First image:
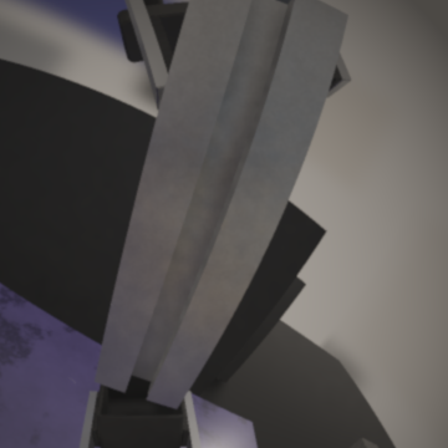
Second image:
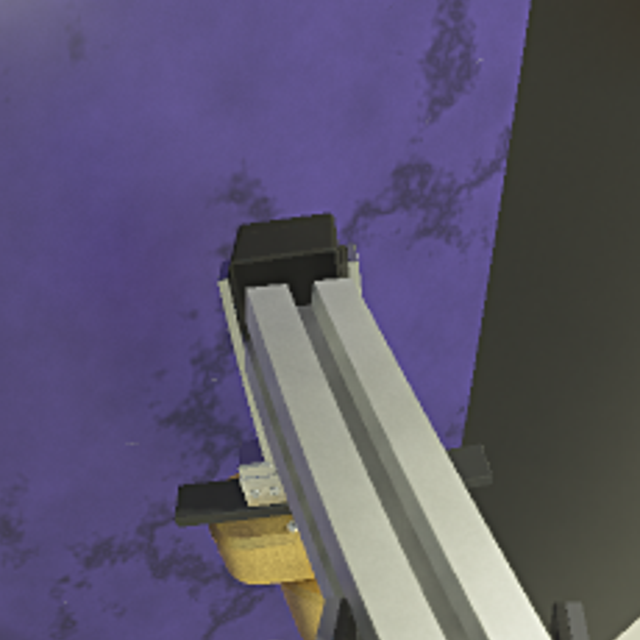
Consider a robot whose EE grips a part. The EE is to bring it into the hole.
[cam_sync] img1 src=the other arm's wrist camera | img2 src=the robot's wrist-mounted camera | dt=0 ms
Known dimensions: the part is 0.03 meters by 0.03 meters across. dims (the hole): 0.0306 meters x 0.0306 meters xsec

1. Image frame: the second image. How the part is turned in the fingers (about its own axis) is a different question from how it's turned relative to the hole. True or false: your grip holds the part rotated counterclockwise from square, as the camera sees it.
False
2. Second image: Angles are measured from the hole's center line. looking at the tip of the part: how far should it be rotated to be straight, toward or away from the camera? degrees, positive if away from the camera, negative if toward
+12°
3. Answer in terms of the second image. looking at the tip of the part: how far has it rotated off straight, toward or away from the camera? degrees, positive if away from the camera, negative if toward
-12°
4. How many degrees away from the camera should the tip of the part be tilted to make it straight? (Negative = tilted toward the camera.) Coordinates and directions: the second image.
12°
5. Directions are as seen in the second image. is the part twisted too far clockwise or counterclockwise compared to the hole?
clockwise
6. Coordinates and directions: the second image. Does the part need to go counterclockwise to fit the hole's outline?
Yes
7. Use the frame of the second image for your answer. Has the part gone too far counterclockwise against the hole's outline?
No
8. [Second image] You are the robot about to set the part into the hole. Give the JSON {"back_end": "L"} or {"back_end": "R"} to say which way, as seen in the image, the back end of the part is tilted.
{"back_end": "R"}
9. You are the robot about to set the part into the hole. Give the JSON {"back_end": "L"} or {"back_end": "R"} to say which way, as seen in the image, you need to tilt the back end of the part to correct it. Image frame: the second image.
{"back_end": "L"}
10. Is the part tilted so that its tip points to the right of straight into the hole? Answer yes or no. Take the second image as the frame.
no
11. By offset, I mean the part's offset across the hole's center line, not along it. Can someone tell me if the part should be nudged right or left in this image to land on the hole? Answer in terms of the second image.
It should be nudged left.
